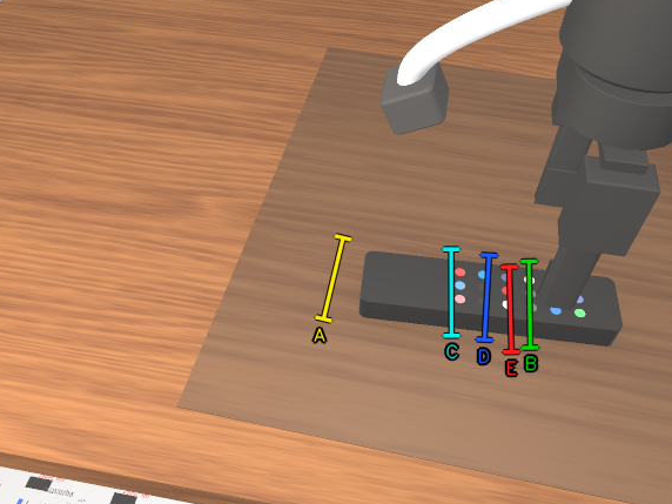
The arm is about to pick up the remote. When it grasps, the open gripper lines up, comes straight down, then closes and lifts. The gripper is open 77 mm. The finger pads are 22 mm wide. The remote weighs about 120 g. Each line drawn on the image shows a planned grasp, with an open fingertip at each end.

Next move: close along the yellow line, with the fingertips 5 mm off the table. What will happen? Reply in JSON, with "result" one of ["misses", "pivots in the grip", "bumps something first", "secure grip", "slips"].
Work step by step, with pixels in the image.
Open fingertips: [323, 318] and [343, 237]
Way in: clear.
Between the pads: nothing. They close 9 mm to the side of it.
Answer: {"result": "misses"}
